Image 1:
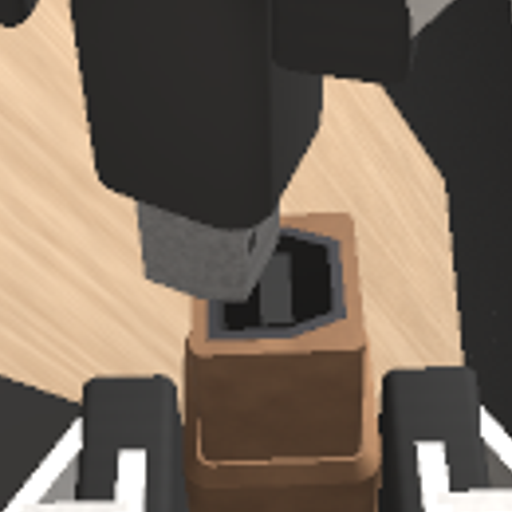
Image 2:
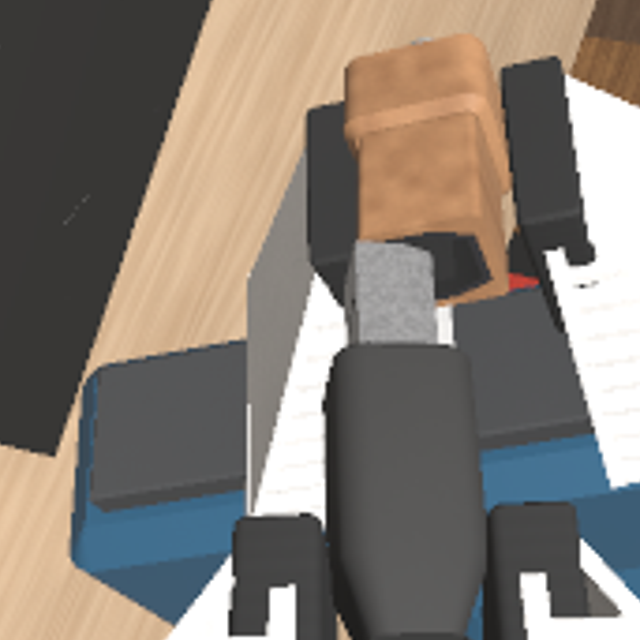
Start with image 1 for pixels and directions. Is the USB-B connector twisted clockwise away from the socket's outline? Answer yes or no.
Yes
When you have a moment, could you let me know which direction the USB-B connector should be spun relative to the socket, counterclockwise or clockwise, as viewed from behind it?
Counterclockwise
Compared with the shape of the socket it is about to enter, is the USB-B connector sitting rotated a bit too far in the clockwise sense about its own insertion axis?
Yes
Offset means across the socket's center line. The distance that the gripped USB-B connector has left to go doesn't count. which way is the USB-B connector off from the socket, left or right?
left
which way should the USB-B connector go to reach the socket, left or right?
right
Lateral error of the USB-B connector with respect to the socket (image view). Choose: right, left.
Left
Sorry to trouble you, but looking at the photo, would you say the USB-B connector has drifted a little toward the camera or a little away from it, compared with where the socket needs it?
away
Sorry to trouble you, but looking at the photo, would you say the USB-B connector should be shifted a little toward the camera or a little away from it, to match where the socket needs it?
toward
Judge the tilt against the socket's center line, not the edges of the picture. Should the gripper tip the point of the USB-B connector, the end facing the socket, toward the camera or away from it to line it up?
Toward the camera
